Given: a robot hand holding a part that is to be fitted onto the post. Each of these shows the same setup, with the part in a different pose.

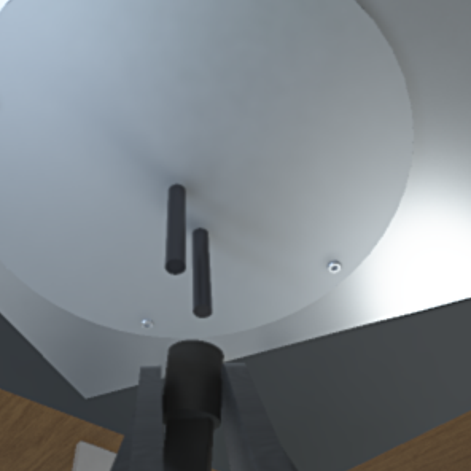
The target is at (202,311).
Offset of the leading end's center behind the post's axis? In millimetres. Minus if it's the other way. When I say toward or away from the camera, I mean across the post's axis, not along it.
2.9
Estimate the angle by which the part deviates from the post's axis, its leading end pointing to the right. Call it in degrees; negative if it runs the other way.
5
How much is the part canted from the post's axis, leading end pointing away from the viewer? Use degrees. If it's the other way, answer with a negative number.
-10

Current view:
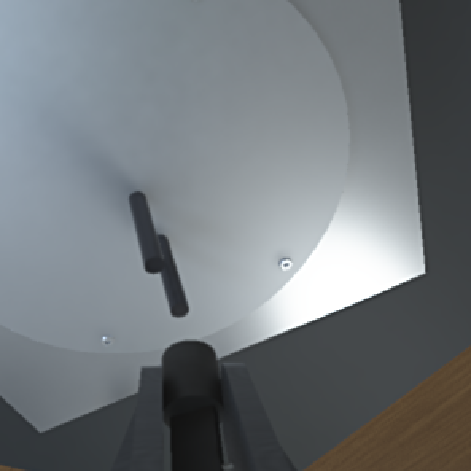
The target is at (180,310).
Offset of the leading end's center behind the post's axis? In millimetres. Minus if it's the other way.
5.6
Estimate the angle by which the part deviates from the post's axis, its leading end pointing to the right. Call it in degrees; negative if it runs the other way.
8
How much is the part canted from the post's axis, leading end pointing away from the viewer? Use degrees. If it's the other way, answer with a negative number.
3

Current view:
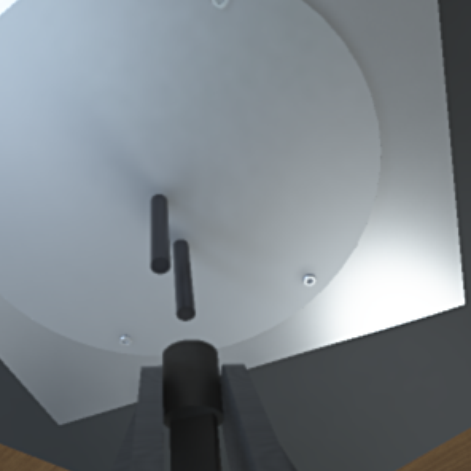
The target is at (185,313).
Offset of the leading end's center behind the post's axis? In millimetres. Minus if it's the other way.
3.3
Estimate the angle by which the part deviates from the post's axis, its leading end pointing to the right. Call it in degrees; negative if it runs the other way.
1
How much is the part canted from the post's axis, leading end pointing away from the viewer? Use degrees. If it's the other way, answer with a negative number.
-11

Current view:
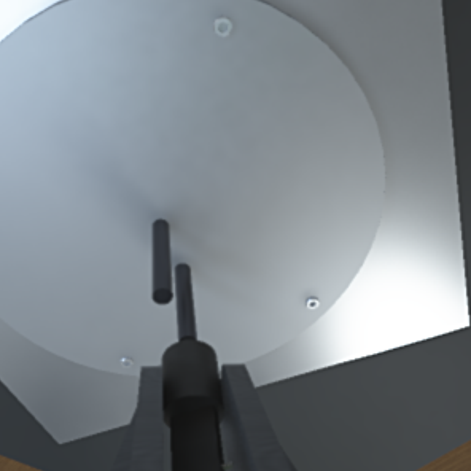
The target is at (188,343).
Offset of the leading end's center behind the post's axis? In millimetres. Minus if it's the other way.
0.0
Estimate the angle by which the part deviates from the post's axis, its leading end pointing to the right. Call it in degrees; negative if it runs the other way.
0
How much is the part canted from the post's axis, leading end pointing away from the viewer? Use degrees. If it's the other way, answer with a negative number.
0

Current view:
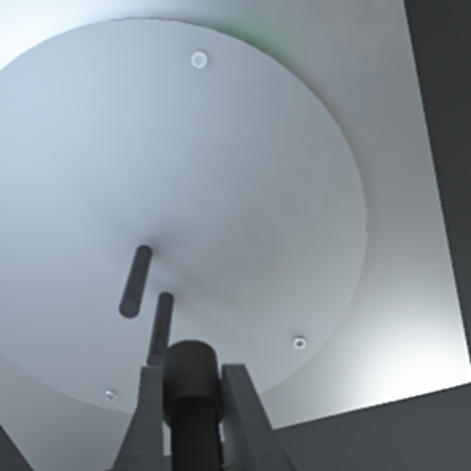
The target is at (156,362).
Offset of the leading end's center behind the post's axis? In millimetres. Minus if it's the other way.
-3.6
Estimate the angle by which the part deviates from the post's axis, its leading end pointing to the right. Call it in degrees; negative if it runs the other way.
-6
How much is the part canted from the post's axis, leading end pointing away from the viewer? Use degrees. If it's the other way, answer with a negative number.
-8

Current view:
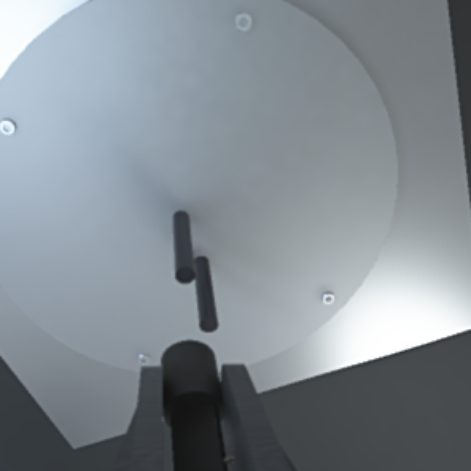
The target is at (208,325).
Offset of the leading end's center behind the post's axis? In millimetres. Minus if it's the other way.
2.6
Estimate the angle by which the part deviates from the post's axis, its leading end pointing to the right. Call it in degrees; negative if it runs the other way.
-2
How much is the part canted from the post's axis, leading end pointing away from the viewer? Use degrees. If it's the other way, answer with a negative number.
-1

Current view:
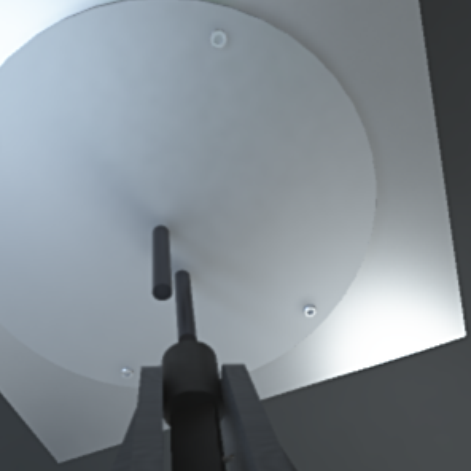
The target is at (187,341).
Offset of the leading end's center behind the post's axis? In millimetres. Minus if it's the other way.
0.0
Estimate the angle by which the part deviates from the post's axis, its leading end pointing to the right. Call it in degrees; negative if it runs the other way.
0
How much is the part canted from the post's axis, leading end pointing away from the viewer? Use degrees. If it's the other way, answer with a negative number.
0

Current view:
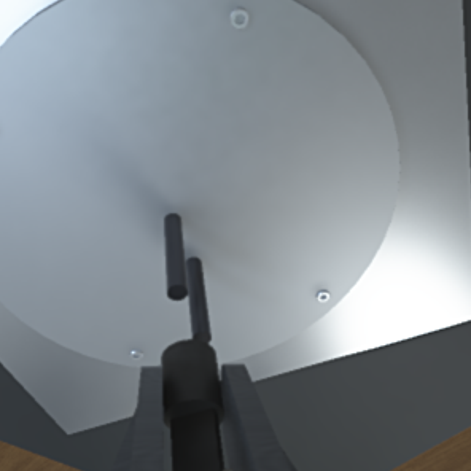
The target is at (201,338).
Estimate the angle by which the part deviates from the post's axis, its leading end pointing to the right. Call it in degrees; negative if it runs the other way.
0
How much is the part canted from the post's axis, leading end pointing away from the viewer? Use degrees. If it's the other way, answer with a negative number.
-3
